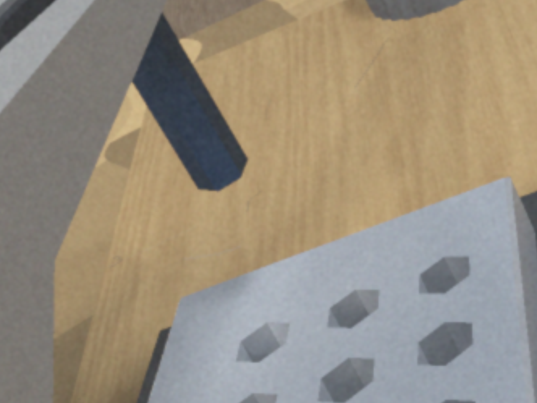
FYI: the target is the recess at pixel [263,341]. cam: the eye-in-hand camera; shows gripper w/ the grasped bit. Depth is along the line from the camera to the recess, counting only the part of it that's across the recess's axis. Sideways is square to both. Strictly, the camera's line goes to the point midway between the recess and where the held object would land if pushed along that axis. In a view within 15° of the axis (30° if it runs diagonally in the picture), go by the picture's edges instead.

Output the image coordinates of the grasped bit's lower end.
(225, 176)
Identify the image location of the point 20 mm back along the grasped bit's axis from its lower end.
(153, 57)
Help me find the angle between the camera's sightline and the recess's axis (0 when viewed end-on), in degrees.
59°
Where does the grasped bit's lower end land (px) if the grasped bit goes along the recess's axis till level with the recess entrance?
(288, 290)
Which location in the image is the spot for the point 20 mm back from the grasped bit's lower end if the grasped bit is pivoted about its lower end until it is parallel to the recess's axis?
(156, 53)
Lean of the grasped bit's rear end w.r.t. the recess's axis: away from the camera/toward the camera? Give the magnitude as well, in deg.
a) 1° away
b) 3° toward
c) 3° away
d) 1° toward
b
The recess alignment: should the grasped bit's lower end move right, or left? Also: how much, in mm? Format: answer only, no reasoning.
left, 6 mm
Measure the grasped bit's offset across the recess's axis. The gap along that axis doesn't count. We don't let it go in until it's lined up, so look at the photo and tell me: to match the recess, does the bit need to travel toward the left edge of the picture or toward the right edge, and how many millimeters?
Toward the left edge, 6 mm
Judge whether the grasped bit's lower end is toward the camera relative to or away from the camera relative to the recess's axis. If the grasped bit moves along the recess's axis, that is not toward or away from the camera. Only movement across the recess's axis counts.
away
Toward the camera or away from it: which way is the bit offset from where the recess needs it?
Away
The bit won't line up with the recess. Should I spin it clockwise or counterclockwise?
Spin it 7° counterclockwise.
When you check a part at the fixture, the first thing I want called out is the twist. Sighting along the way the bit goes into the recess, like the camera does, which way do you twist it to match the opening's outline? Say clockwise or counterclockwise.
counterclockwise
